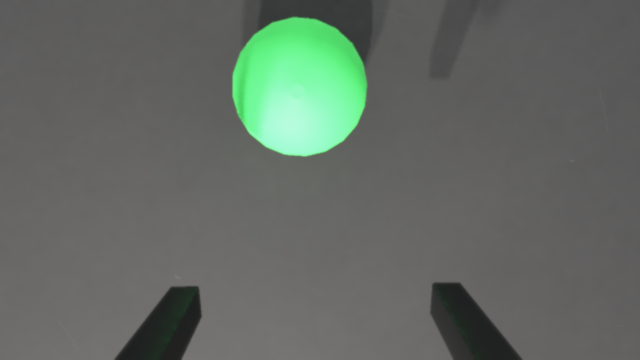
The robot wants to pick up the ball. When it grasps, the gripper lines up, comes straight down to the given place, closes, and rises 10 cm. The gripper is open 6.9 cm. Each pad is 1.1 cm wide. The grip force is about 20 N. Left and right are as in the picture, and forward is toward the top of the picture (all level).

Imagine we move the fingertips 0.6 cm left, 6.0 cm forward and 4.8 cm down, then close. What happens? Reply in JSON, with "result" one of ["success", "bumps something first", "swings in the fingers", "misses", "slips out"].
{"result": "success"}
